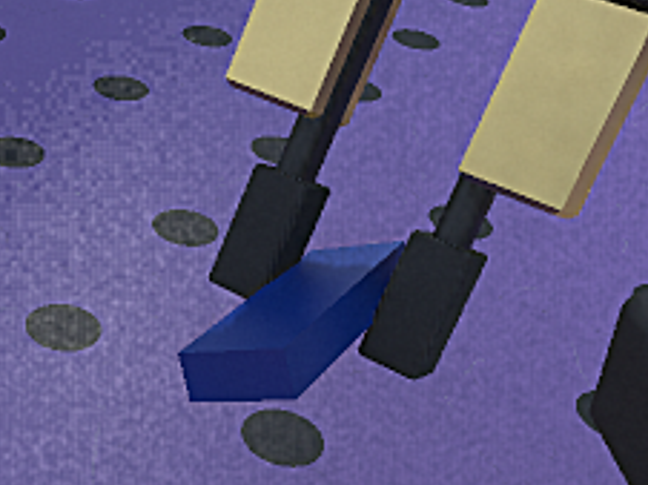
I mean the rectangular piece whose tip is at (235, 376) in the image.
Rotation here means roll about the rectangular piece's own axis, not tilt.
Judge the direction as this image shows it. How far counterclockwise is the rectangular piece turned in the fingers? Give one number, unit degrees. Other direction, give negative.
+30
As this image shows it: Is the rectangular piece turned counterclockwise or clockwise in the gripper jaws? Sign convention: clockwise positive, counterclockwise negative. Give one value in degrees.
-30
